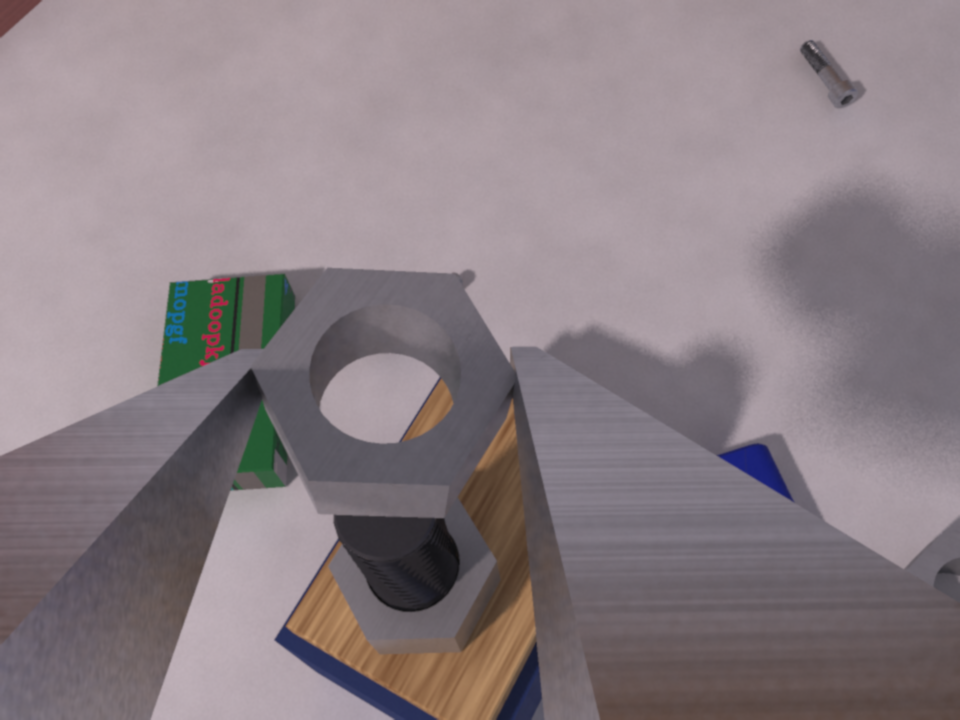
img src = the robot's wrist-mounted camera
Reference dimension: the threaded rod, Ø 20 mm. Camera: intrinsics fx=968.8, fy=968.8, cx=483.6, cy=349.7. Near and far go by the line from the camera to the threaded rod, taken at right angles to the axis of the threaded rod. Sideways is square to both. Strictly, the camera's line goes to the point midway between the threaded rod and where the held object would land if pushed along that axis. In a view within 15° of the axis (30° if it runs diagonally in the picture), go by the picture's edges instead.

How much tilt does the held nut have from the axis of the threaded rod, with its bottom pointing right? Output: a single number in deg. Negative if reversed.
-6
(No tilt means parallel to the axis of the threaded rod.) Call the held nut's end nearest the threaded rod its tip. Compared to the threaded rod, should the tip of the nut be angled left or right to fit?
Right.
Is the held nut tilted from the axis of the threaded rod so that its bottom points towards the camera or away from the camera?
away
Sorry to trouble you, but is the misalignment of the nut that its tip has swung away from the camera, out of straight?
Yes
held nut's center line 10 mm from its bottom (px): (386, 390)
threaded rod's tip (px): (384, 508)
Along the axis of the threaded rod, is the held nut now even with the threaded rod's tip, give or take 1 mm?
no
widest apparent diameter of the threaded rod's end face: 100 px
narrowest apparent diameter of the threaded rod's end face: 92 px
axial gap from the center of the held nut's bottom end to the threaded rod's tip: 32.9 mm
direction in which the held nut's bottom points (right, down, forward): [-0.08, 0.41, 0.91]
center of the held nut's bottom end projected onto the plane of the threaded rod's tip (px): (414, 486)
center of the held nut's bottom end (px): (387, 415)
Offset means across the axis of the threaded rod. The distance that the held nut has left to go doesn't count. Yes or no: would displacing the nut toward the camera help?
Yes
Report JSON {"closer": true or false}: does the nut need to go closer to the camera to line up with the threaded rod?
{"closer": true}
